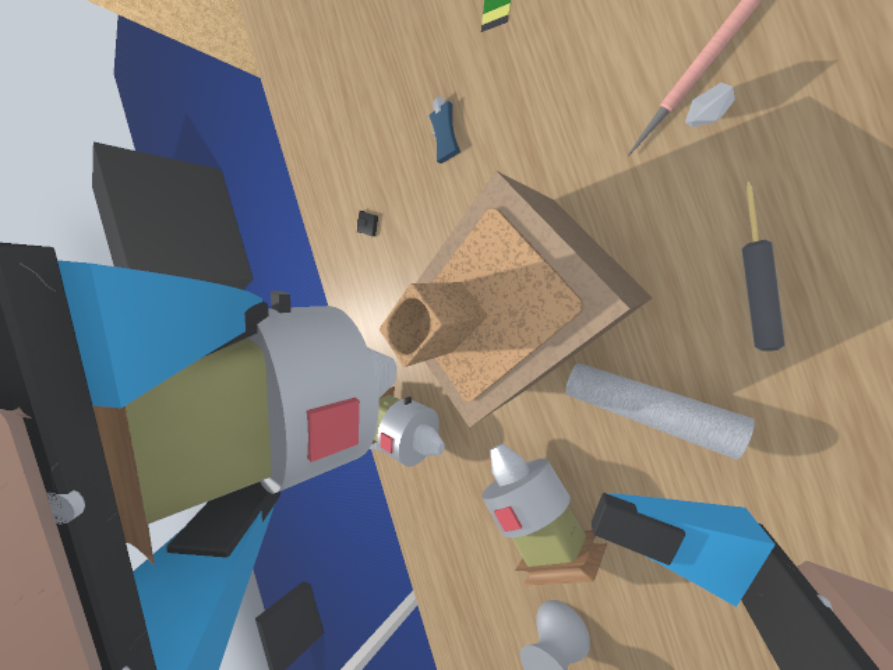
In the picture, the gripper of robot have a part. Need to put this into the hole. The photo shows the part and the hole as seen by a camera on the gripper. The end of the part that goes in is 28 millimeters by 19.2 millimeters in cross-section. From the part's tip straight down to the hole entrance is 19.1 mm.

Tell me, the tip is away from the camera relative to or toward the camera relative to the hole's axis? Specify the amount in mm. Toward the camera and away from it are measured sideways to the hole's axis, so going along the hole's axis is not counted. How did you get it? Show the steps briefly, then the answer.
Tip at [390, 370], hole at [407, 327]
Gap along the axis ≈ 19.1 mm
Pushed straight in, it lands at [420, 361]
Its miss has a component of 4.2 px toward the camera
Scale that way ≈ 1.48 px/mm
Offset = 4.2 / 1.48 = 2.8 mm
=> Toward, 2.8 mm

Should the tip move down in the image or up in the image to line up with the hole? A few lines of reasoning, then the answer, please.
Tip at [390, 370], hole at [407, 327]
Gap along the axis ≈ 19.1 mm
Pushed straight in, it lands at [420, 361]
Its miss has a component of 36.6 px down in the image
Scale that way ≈ 2.08 px/mm
Offset = 36.6 / 2.08 = 17.6 mm
=> Up

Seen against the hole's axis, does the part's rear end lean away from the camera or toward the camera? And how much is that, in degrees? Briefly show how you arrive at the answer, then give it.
If it were straight, the part would be seen about 50° from end-on
It's seen about 55° from end-on
Its rear end leans 55 - 50 = 5° away from the camera, so its tip points toward the camera
=> Away, 5°

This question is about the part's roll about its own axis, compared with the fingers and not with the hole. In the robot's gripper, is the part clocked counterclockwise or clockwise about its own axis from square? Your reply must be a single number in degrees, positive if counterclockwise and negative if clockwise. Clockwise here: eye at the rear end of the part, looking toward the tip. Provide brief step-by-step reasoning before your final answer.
Across its tip, its midline runs from [389, 383] to [391, 357]
Square in the fingers, that would run from [389, 383] to [391, 357]
So it's rolled about 0°
=> 0

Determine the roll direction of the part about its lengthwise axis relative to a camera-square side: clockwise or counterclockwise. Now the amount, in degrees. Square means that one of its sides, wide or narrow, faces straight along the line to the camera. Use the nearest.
Clockwise, 26°

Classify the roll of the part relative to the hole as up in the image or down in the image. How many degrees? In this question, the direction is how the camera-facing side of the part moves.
Up, 38°

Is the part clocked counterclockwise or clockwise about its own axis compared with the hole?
Counterclockwise

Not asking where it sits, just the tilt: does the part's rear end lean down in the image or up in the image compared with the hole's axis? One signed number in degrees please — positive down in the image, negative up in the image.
-3

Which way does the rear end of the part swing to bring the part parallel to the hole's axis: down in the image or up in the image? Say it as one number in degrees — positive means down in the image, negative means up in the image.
3

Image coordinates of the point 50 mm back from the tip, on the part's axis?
[266, 398]

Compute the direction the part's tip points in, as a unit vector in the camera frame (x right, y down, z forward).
[0.71, -0.12, 0.69]

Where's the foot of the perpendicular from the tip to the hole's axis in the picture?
[377, 332]
